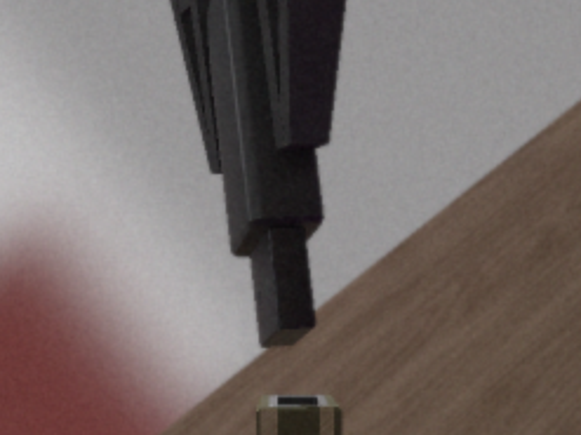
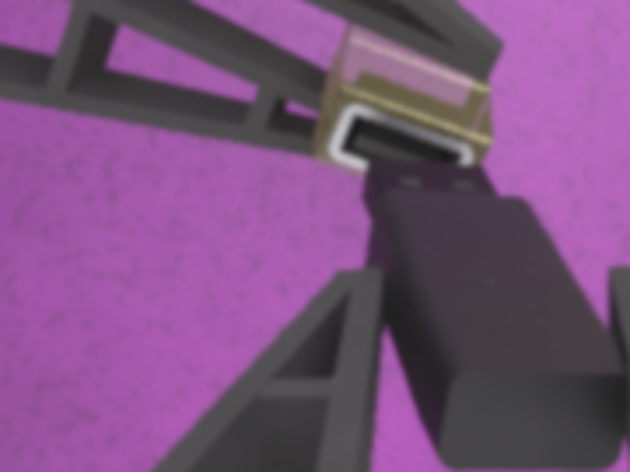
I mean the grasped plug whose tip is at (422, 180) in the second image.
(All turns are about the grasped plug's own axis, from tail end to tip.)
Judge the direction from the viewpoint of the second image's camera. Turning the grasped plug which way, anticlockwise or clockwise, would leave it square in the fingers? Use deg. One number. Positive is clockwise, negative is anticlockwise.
-10

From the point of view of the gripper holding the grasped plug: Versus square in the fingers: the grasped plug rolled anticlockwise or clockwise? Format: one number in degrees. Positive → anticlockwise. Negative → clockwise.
-10
